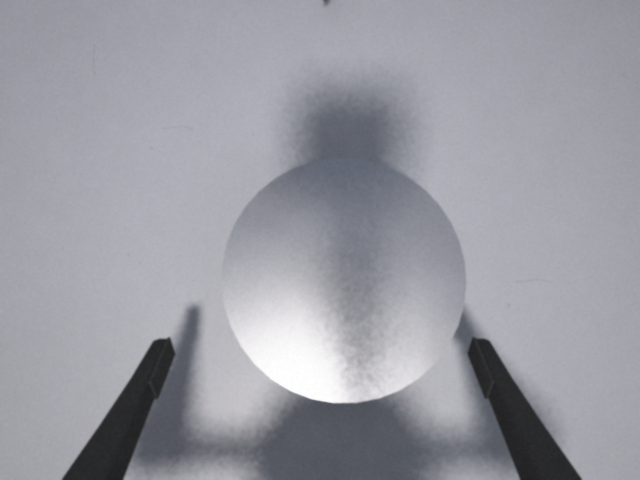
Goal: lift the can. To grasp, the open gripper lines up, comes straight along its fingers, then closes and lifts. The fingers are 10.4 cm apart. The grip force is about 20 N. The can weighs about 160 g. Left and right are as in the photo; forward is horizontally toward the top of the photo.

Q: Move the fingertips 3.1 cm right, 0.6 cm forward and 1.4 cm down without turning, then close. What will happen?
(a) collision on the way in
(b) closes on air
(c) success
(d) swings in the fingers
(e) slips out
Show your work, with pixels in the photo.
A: Open fingertips: (268, 327) and (536, 327)
Their height above the table: 1.5 cm
Way in: a finger hits the can at (259, 365).
Answer: a

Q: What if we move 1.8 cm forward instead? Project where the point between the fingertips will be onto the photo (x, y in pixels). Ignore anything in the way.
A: (321, 294)

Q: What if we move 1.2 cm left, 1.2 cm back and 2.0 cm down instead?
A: (289, 373)
